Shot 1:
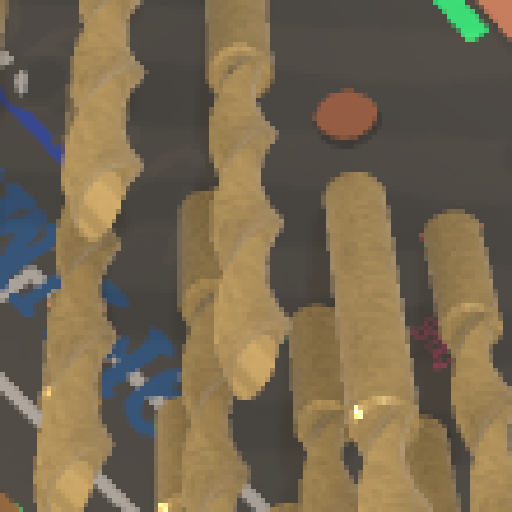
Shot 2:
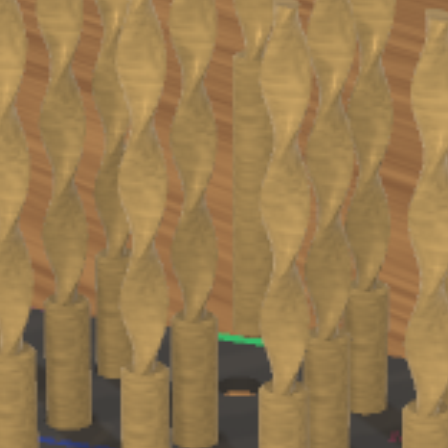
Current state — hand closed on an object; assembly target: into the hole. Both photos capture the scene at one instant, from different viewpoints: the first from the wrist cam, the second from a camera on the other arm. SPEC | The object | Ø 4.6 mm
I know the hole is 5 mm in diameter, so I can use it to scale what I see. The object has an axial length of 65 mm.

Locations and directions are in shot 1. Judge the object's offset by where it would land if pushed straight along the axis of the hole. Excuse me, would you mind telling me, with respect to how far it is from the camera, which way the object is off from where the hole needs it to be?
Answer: Too far from the camera

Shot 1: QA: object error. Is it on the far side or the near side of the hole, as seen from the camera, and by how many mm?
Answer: Far side, 2.6 mm
